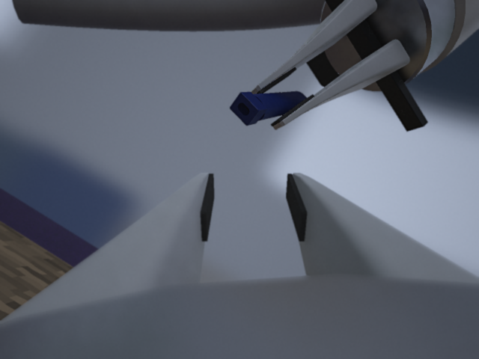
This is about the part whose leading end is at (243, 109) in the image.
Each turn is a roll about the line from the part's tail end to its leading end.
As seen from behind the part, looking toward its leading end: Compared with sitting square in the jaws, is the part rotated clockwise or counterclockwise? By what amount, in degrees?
Clockwise, 15°
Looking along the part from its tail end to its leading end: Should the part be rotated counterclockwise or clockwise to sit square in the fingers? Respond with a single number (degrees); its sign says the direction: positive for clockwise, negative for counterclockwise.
-15
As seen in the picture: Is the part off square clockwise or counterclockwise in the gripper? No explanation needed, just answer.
Counterclockwise
